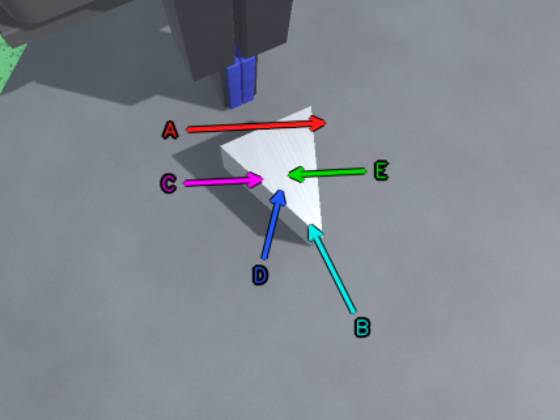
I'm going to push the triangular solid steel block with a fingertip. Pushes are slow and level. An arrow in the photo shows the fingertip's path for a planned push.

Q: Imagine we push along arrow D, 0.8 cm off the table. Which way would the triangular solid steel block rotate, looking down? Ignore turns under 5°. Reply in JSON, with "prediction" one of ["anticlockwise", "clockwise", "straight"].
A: {"prediction": "anticlockwise"}
